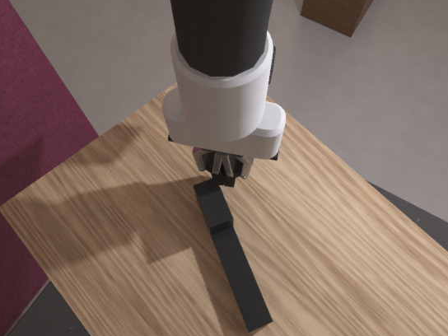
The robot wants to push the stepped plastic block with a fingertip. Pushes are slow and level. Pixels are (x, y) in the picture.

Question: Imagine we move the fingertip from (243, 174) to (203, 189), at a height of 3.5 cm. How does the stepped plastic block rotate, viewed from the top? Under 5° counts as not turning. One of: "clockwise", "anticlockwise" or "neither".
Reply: anticlockwise
